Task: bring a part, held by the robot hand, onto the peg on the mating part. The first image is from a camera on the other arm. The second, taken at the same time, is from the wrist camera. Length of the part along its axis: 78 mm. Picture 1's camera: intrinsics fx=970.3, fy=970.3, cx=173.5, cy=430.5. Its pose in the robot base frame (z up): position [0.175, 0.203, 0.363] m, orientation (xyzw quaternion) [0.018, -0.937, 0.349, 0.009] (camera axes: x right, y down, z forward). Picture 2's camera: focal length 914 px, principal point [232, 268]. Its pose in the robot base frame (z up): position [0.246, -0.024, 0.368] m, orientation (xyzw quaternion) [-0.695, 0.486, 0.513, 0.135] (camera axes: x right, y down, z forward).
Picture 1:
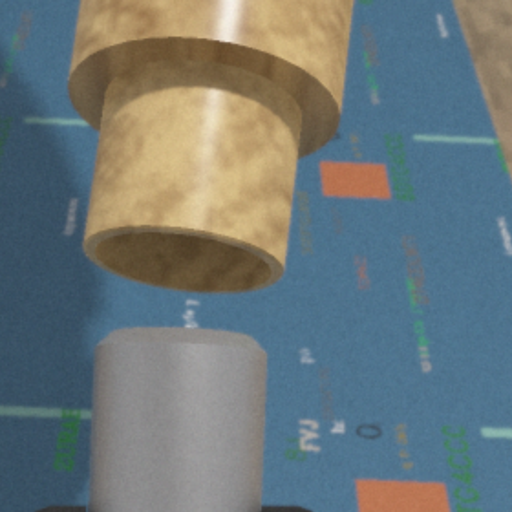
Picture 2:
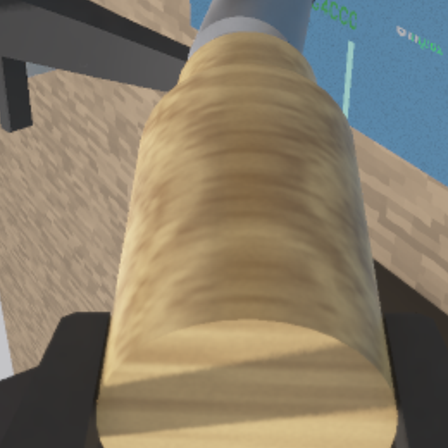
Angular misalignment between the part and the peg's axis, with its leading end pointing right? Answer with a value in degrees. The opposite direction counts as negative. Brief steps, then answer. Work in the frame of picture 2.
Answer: Leading end at [247, 96]
50 mm back along its center line: [246, 275]
If it were straight, that would be at [202, 247]
The difference has a component of 50.5 px right
At about 7.09 px/mm, that's 50.5 / 7.09 = 7.1 mm
Its tail end leans asin(7.1 / 50) = 8° that way, so its leading end points left
So: -8
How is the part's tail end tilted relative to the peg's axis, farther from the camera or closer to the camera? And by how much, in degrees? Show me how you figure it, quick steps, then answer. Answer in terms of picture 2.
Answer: Leading end at [247, 96]
50 mm back along its center line: [246, 275]
If it were straight, that would be at [202, 247]
The difference has a component of 15.4 px farther from the camera
At about 5.75 px/mm, that's 15.4 / 5.75 = 2.7 mm
Its tail end leans asin(2.7 / 50) = 3° that way, so its leading end points closer to the camera
So: 3° farther
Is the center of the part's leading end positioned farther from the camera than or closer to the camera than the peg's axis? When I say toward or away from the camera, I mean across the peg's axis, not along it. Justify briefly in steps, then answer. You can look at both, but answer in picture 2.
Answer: Picture 2: leading end at [247, 96], peg at [241, 75]
Picture 1: leading end at [182, 264], peg at [181, 335]
Let g be the gap along the axis, d the offset away from picture 2's camera, and s the offset to the right in picture 2
s ≈ 2.3 mm
In picture 2 it looks 3.2 mm out along the axis: 0.42 g + 0.91 d - 0.01 s = 3.2
In picture 1 it looks 9.1 mm out along the axis: 0.99 g + 0.03 d - 0.1 s = 9.1
Solving: g = 9.4 mm, d = -0.8 mm
So: Closer
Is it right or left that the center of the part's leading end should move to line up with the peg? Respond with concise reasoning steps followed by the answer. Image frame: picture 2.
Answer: Leading end at [247, 96], peg at [241, 75]
Gap along the axis ≈ 9.5 mm
Pushed straight on, it lands at [253, 75]
Its miss has a component of 11.8 px right
Scale that way ≈ 5.21 px/mm
Offset = 11.8 / 5.21 = 2.3 mm
So: Left
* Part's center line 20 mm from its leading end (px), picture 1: [202, 118]
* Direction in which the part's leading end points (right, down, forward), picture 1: [-0.13, 0.98, -0.13]
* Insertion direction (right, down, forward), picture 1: [-0.04, 1.00, -0.01]
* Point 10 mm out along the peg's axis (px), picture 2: [233, 97]
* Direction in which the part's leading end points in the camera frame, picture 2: [0.01, -0.65, 0.76]
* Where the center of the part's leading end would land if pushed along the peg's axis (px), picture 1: [180, 337]
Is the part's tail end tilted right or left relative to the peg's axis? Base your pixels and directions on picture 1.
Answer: Right
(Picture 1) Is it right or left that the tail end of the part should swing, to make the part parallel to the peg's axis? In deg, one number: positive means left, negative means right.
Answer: 5
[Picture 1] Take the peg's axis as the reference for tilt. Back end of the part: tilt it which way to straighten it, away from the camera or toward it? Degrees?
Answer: Toward the camera, 7°
